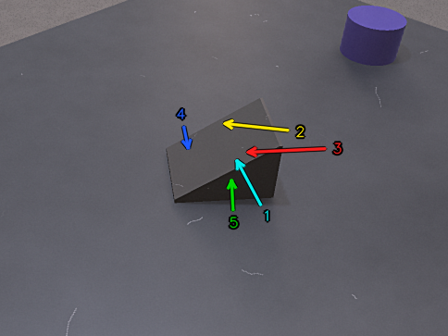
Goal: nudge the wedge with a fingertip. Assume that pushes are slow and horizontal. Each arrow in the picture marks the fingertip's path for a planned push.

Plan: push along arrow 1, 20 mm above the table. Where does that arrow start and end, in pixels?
From (260, 204) to (237, 160)

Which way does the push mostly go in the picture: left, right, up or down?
up

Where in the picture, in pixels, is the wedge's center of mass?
(233, 156)

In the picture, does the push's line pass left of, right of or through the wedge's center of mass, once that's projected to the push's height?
Through it

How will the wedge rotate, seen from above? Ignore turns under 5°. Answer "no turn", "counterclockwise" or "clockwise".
no turn
